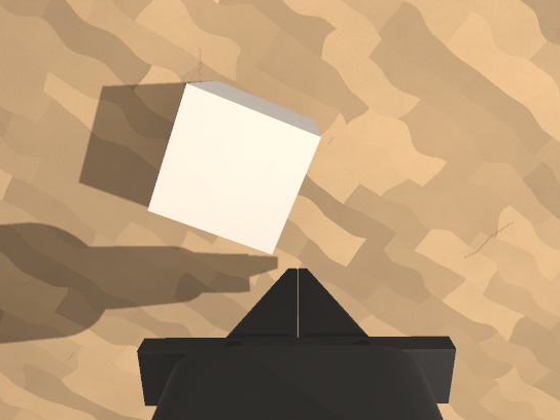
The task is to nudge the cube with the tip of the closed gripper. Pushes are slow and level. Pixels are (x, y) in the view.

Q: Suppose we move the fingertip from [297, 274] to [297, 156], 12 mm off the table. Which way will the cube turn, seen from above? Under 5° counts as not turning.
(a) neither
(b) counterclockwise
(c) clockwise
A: b
